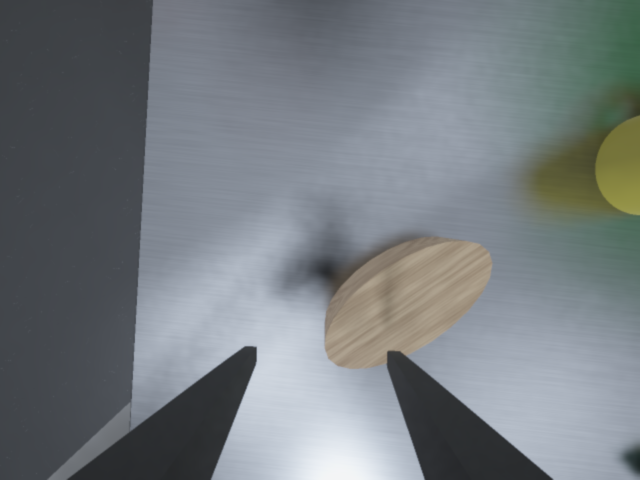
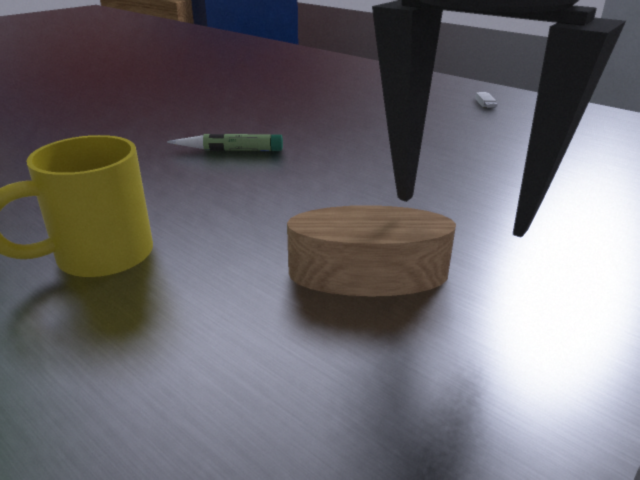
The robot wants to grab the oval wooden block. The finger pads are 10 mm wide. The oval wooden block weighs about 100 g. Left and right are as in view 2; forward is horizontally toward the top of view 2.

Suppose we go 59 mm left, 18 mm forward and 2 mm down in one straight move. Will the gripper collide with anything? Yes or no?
No
